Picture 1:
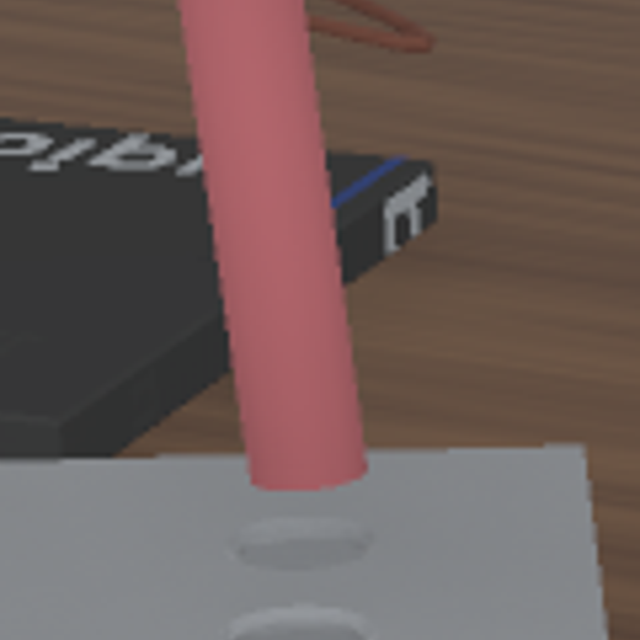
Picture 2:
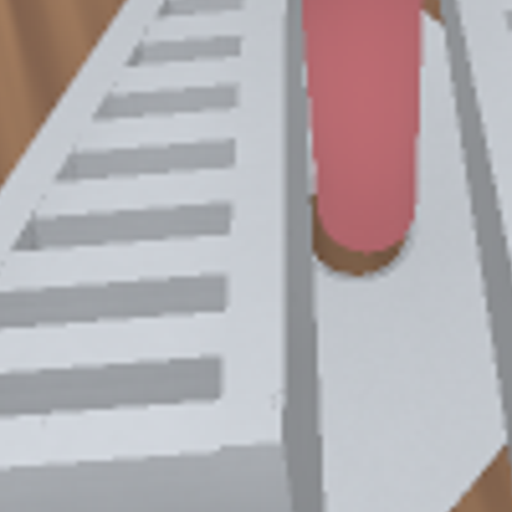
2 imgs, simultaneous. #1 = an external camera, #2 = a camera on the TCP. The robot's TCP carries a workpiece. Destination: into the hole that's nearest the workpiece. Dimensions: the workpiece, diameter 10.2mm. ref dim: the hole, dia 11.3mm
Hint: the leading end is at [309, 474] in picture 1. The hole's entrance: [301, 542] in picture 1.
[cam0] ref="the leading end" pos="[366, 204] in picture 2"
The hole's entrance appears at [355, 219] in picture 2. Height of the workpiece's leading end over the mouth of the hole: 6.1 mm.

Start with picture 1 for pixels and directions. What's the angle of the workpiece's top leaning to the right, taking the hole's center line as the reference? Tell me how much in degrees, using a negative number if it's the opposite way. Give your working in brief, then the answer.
Leading end at [309, 474]
30 mm back along its center line: [260, 134]
If it were straight, that would be at [283, 139]
The difference has a component of 22.7 px to the left
At about 12.08 px/mm, that's 22.7 / 12.08 = 1.9 mm
Its top leans asin(1.9 / 30) = 4° that way, so its leading end points to the right
So: -4
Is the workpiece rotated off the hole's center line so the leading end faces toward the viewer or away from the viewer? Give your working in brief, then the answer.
If it were straight, the workpiece would be seen about 70° from end-on
It's seen about 74° from end-on
Its top leans 74 - 70 = 4° away from the viewer, so its leading end points toward the viewer
So: toward
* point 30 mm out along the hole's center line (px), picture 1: [275, 212]
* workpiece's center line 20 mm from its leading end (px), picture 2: [364, 116]
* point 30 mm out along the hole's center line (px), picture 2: [350, 118]
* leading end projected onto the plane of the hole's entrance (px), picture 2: [367, 222]
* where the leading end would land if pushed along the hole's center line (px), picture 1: [314, 539]
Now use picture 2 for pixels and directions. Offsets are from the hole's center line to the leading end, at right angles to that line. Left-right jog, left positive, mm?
1.2 mm
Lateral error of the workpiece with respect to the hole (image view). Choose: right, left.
Right
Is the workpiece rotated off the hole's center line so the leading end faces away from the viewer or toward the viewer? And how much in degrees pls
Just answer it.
6 deg toward
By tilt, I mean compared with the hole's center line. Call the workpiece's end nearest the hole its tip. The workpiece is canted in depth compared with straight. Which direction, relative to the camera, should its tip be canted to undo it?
Away from the camera
